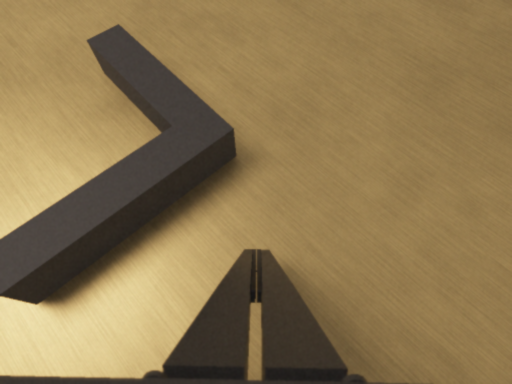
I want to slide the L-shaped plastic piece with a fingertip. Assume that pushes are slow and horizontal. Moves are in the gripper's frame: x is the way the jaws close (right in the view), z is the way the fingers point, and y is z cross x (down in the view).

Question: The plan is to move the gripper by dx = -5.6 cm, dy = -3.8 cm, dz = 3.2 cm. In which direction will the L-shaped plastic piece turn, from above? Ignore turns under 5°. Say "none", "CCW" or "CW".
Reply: none
